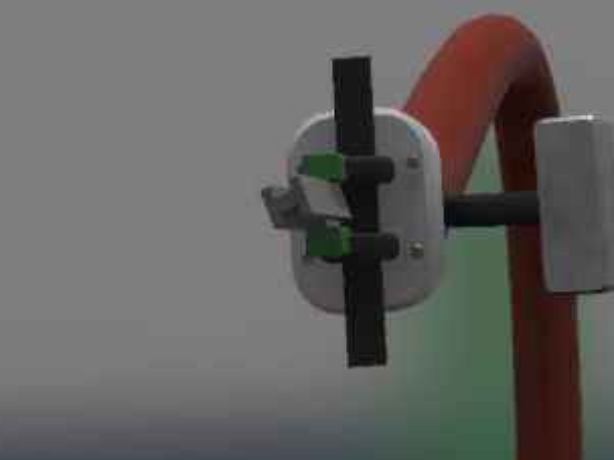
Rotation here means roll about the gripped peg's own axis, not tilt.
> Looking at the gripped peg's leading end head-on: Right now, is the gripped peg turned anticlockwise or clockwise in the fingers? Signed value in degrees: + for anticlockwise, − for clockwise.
18
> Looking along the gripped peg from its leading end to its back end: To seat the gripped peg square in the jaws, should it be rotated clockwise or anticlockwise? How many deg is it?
Clockwise, 18°
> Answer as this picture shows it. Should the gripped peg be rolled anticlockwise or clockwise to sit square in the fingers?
Clockwise
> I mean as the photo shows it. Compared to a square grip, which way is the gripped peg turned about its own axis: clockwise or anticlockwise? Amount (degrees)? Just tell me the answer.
Anticlockwise, 18°
